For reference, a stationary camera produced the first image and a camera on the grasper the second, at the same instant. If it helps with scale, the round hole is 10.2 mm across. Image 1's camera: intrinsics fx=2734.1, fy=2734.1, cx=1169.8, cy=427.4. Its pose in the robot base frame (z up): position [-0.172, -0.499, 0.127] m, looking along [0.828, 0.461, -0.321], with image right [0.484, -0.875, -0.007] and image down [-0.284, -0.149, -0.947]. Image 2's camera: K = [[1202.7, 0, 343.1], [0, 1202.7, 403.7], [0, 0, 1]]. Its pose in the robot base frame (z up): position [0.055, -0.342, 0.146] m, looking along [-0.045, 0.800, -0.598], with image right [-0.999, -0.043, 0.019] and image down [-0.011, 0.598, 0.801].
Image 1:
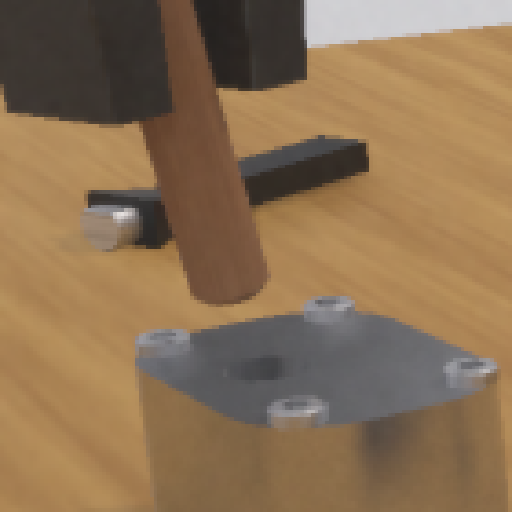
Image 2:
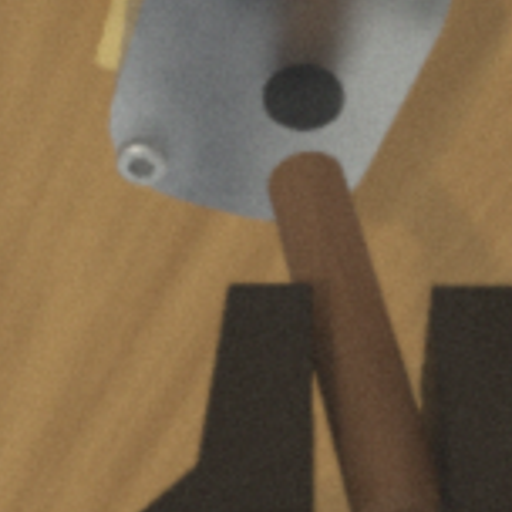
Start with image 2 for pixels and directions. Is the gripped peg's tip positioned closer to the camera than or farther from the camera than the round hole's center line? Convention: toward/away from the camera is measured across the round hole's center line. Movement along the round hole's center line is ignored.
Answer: farther
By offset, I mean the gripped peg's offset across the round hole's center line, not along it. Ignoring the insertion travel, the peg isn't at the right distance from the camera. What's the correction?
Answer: Bring it closer to the camera.
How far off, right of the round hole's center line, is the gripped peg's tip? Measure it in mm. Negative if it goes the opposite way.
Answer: 0.0
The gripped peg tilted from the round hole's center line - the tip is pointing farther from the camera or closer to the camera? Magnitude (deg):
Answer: 0°
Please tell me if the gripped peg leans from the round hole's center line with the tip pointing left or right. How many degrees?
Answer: left, 11°
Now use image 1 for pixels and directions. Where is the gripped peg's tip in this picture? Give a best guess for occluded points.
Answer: (232, 293)
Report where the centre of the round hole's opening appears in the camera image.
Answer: (266, 368)
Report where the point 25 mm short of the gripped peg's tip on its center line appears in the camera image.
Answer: (177, 102)
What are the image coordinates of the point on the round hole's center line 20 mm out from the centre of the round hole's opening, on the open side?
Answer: (247, 209)
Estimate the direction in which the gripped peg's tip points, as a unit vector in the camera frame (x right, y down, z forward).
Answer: [0.10, 0.87, 0.48]
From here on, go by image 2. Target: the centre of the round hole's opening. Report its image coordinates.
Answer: (303, 98)
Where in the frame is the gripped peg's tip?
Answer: (303, 174)
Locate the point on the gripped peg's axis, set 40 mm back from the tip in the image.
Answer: (380, 442)
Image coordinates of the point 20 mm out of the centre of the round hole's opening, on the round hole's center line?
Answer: (303, 214)
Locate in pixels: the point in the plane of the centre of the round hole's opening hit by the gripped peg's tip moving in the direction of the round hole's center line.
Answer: (303, 124)
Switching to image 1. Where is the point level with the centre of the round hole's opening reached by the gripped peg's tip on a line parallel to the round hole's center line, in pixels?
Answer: (241, 364)
